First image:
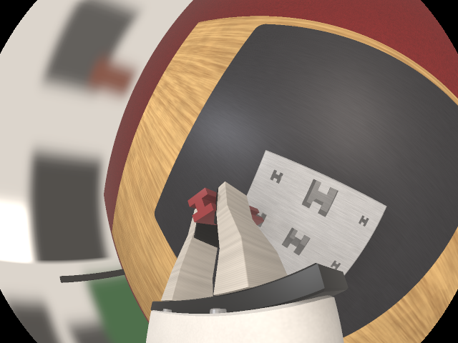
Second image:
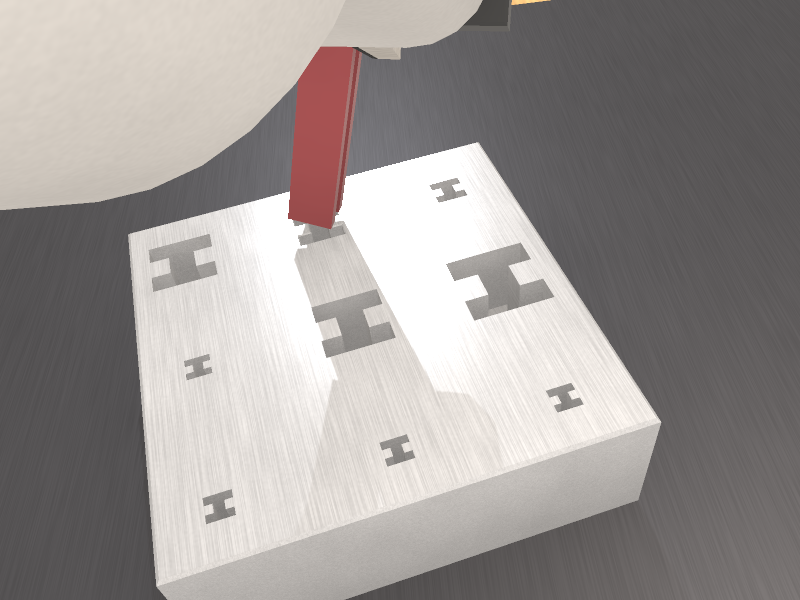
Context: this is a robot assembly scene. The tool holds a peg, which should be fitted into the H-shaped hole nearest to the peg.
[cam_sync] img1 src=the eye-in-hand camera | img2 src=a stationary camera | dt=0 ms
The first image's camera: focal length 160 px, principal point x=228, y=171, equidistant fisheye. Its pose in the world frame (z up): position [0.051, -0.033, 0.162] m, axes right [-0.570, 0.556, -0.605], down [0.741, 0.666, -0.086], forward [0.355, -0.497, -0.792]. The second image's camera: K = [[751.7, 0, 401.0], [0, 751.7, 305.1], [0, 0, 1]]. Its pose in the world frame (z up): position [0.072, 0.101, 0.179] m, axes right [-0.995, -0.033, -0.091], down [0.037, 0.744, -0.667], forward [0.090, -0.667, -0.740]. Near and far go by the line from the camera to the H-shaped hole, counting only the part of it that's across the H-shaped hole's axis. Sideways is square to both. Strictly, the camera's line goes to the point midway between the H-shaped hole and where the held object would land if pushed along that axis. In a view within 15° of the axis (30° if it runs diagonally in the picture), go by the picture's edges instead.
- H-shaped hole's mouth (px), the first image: x=257, y=217
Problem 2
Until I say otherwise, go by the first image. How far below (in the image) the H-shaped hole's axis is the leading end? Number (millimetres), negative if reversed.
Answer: 0.0
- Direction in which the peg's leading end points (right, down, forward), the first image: [0.50, 0.34, 0.79]
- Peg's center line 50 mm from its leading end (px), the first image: x=223, y=211
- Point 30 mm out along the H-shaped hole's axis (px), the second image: x=298, y=138
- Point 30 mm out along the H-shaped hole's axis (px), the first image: x=238, y=224
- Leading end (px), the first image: x=254, y=218
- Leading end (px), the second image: x=315, y=211
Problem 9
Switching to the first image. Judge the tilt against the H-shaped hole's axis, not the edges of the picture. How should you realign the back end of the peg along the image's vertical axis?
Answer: Tilt it down
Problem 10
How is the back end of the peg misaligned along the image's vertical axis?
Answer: Tilted up
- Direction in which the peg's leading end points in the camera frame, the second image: [-0.16, 0.73, 0.66]
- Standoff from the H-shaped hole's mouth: 5.0 mm
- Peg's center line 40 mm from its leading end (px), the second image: x=329, y=80
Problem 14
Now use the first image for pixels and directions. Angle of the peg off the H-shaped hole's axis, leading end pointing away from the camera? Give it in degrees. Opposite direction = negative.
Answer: 11
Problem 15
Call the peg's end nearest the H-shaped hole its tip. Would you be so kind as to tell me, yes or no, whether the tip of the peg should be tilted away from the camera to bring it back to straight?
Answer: No
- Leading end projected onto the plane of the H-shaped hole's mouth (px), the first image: x=257, y=217
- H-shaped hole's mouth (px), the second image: x=318, y=225
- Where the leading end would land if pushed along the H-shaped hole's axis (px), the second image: x=318, y=225
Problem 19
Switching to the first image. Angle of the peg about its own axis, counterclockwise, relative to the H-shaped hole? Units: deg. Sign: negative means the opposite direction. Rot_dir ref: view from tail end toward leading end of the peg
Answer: -28
